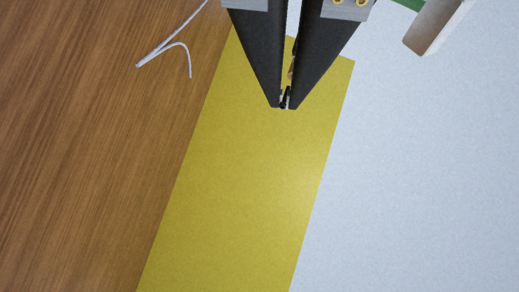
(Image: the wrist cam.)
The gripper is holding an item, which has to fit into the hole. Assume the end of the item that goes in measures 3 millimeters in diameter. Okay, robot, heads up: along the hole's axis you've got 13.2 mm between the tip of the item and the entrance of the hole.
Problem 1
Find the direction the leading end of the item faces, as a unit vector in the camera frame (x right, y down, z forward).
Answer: [0.23, -0.72, 0.66]

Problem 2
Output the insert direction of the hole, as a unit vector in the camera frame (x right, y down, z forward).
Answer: [0.23, -0.72, 0.66]

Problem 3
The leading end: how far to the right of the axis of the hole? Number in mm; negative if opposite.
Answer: -1

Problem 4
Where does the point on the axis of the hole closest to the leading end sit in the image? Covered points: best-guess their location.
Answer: (289, 88)

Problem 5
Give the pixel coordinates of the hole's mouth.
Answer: (292, 76)

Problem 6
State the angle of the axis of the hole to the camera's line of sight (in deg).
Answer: 41

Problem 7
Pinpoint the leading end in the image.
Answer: (288, 86)

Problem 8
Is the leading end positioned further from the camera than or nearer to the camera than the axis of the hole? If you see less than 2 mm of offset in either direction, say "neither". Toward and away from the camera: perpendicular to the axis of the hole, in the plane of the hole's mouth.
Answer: neither

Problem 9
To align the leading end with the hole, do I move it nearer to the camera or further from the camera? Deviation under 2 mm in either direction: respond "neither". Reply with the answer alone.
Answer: neither

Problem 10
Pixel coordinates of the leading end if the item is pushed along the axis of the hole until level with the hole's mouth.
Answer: (292, 75)

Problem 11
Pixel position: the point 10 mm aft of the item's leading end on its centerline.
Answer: (285, 96)
